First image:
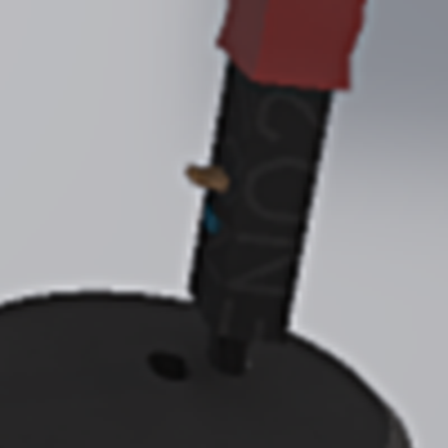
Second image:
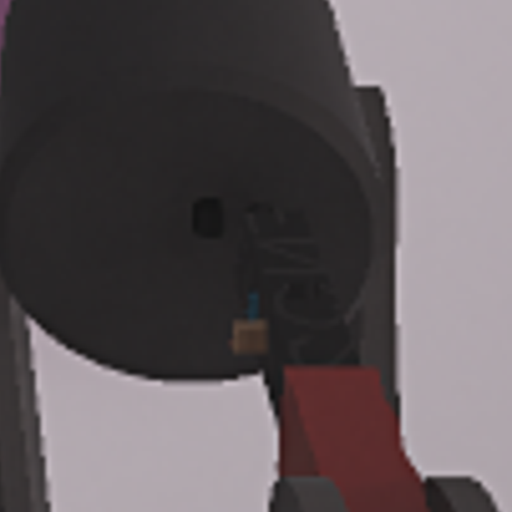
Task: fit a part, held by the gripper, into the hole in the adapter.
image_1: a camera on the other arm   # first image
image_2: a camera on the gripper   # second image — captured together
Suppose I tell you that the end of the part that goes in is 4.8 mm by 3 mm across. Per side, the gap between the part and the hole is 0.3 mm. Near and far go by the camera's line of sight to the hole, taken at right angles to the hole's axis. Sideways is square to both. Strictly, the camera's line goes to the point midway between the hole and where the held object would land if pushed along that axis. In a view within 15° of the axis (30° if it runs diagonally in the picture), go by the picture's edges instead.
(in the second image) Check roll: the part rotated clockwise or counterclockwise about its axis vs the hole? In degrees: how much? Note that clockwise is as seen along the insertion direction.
Unclear from this view: somewhere between 21 degrees clockwise and 12 degrees counterclockwise. I'd look again from closer, or from another side.
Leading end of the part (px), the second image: (259, 220)
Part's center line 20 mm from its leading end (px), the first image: (263, 157)
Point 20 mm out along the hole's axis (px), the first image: (181, 159)
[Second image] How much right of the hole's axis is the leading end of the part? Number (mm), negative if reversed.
5.1
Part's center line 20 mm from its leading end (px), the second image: (304, 353)
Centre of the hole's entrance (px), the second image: (209, 218)
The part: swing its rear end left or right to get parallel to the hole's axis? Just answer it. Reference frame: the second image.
Left
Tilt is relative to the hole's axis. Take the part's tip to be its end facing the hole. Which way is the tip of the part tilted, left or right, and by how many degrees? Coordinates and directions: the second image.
Left, 6 degrees
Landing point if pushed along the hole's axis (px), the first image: (225, 366)
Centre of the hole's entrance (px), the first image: (168, 366)
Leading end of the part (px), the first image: (225, 363)
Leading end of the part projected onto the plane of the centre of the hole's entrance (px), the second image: (258, 218)
